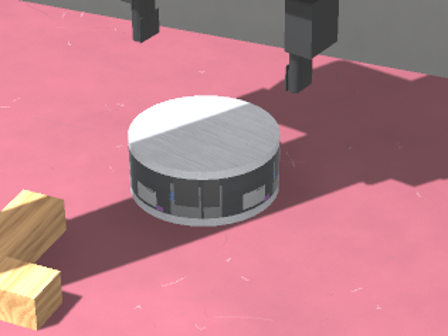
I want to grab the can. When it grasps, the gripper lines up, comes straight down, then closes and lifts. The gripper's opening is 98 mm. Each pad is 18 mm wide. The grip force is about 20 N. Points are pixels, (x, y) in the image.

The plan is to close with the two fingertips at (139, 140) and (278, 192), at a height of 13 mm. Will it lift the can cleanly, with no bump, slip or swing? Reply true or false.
true
